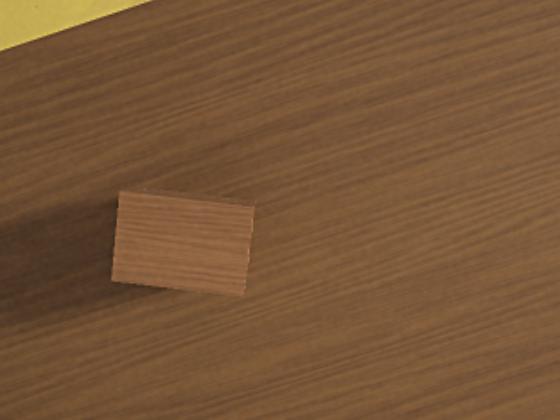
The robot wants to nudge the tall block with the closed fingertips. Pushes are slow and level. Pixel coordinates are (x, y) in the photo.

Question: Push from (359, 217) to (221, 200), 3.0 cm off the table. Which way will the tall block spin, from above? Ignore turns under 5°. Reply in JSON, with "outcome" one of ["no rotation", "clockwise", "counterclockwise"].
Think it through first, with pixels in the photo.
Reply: In the photo, it goes mostly left.
The center of mass is at (192, 236).
The push's line passes above the center of mass.
Pushing left, above the center of mass, turns it counterclockwise.
Answer: {"outcome": "counterclockwise"}
